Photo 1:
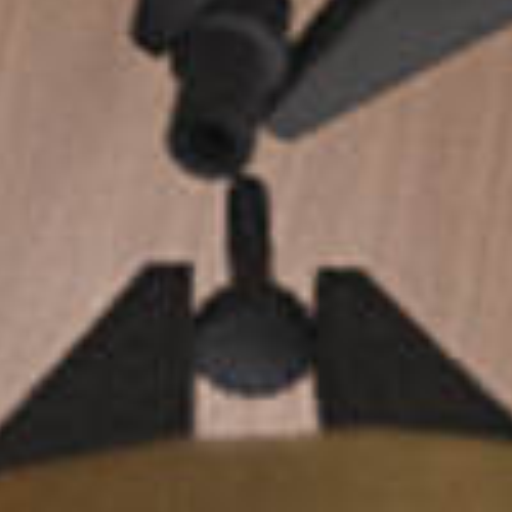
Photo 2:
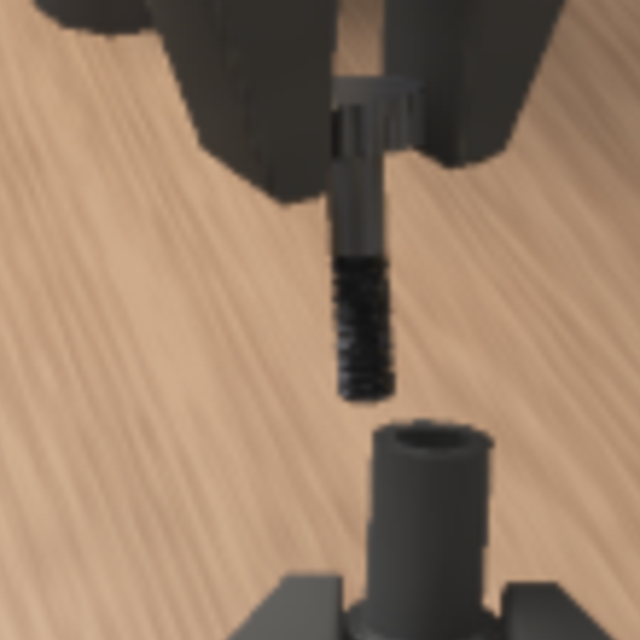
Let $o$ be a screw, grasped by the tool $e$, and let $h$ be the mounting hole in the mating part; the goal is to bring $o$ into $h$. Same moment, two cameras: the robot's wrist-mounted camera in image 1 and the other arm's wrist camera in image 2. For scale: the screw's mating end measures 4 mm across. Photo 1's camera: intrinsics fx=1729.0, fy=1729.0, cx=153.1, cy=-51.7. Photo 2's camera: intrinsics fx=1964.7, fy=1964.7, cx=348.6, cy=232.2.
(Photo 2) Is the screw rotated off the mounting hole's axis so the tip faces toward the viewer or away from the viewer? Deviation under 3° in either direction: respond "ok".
Away
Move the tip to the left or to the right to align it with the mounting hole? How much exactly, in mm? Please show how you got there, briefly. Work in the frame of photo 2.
Tip at (367, 394), mounting hole at (432, 438)
Gap along the axis ≈ 2.8 mm
Pushed straight in, it lands at (365, 434)
Its miss has a component of 67.3 px to the left
Scale that way ≈ 14.95 px/mm
Offset = 67.3 / 14.95 = 4.5 mm
Answer: 4.5 mm right
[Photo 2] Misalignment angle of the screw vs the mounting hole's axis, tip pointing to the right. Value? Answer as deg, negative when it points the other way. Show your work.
Tip at (367, 394)
20 mm back along its center line: (349, 100)
If it were straight, that would be at (380, 96)
The difference has a component of 30.1 px to the left
At about 15.56 px/mm, that's 30.1 / 15.56 = 1.9 mm
Its back end leans asin(1.9 / 20) = 5° that way, so its tip points to the right
Answer: 5
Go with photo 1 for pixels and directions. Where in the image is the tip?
(247, 191)
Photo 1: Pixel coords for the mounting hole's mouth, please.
(210, 144)
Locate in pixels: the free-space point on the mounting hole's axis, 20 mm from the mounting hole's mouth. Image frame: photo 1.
(181, 292)
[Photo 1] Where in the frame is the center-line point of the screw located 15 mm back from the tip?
(252, 305)
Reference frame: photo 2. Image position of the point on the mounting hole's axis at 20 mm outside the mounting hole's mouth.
(448, 143)
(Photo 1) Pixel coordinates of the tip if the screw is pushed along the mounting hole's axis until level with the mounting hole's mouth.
(250, 171)
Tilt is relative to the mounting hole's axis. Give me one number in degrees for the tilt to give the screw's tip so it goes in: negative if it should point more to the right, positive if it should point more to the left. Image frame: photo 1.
-7°
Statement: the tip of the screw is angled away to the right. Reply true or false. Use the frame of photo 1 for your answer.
false
